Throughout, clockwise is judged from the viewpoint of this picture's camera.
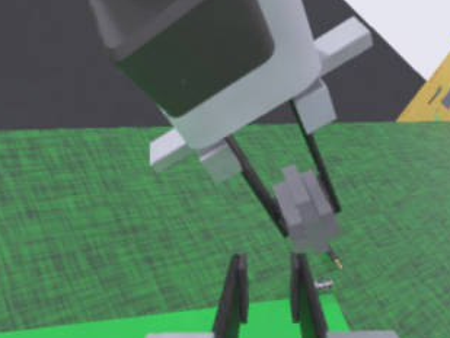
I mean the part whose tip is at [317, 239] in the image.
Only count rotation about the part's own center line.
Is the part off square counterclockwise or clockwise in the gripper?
clockwise
